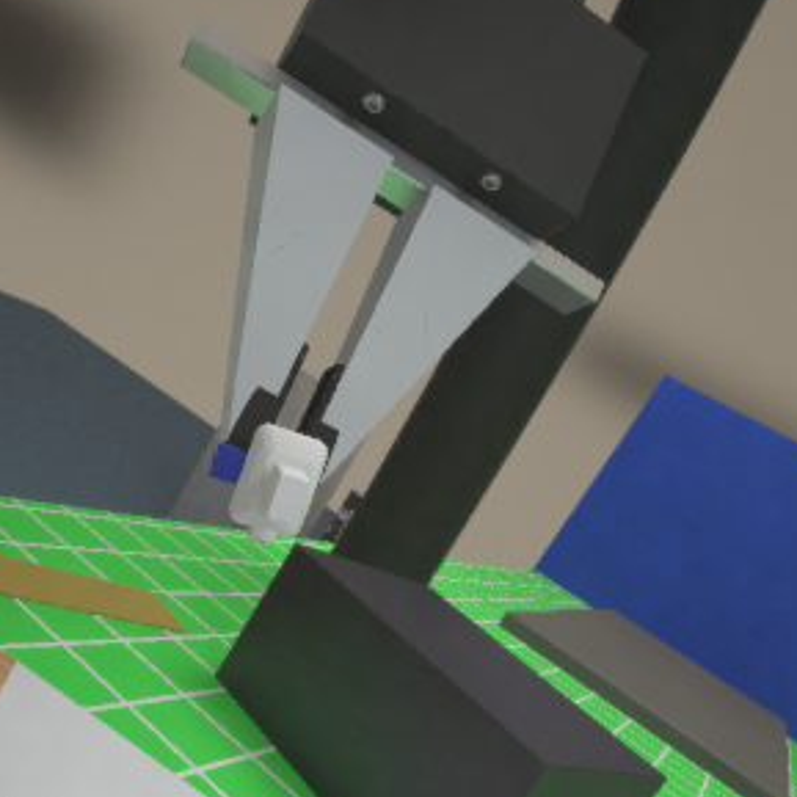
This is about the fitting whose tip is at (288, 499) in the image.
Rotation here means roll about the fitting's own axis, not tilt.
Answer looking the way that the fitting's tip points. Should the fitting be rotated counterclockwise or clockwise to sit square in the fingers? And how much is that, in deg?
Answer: counterclockwise, 10°
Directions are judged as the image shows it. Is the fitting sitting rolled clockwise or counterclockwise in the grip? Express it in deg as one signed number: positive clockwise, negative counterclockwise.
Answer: -10
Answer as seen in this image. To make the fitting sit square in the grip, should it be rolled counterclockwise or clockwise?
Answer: clockwise
